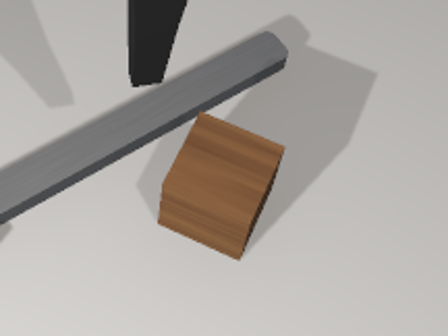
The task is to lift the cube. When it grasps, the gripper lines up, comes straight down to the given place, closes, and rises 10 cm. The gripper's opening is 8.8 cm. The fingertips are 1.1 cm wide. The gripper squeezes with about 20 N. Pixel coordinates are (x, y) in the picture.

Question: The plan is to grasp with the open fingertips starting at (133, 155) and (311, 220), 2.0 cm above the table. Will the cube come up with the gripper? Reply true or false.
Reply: true
